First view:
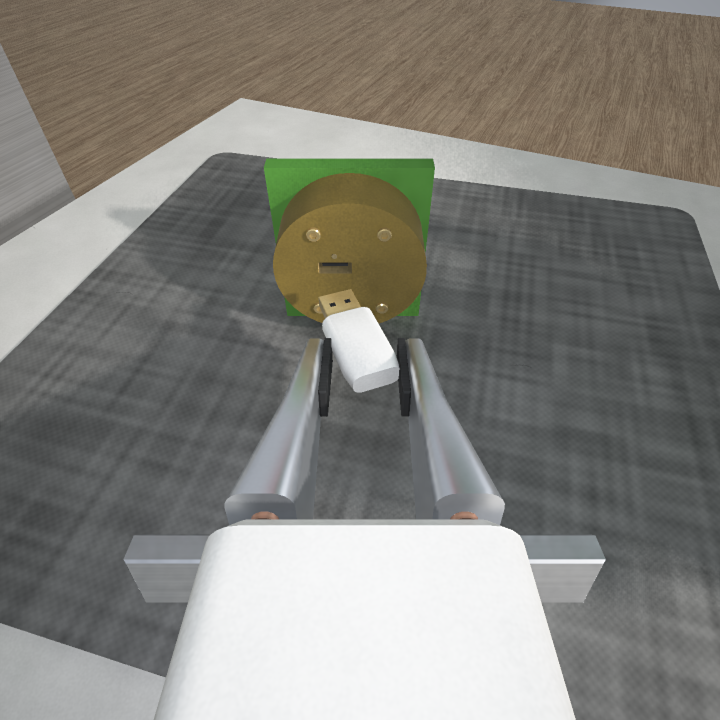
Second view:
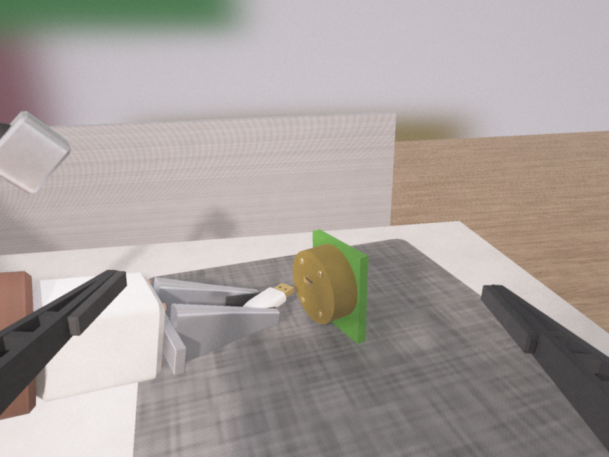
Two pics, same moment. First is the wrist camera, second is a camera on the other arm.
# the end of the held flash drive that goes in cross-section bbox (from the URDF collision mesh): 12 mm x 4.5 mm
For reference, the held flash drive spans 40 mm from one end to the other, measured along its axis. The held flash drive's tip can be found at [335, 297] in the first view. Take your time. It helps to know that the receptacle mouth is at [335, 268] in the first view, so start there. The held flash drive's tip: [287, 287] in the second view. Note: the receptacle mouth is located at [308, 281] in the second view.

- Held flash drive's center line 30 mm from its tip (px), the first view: [365, 357]
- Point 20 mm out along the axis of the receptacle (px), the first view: [332, 303]
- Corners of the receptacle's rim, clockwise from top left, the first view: [317, 262], [351, 262], [352, 273], [318, 273]
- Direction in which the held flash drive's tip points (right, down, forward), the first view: [-0.35, -0.70, 0.62]
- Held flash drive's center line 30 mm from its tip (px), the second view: [260, 305]
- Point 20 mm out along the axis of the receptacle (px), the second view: [285, 289]
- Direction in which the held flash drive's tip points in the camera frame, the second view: [0.60, -0.32, 0.73]
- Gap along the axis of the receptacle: 18.3 mm
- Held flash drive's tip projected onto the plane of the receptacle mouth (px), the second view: [308, 280]
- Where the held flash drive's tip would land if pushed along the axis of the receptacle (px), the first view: [337, 265]
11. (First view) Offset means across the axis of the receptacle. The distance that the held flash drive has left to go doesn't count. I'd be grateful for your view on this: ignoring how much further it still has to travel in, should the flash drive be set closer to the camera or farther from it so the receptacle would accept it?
farther
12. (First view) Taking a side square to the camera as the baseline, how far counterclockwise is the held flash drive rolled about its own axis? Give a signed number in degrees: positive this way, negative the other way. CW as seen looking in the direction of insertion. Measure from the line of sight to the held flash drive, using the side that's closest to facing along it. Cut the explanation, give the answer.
-18
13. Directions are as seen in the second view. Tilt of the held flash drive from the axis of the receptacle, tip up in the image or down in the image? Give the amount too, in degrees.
Up, 12 degrees
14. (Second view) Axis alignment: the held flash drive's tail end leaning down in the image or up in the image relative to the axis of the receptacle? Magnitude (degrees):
Down, 12 degrees
